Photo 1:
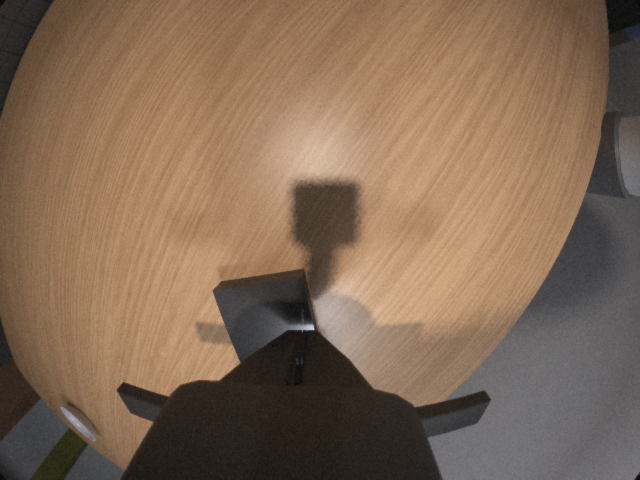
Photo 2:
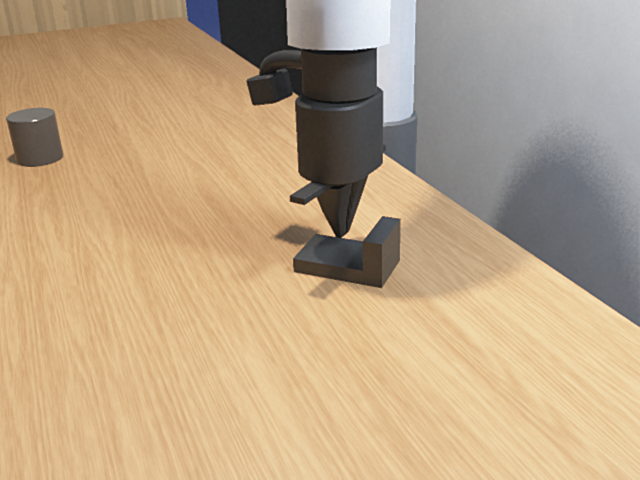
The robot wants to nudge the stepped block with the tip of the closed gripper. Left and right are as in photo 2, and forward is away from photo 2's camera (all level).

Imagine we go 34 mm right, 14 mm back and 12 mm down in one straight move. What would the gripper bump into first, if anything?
The stepped block
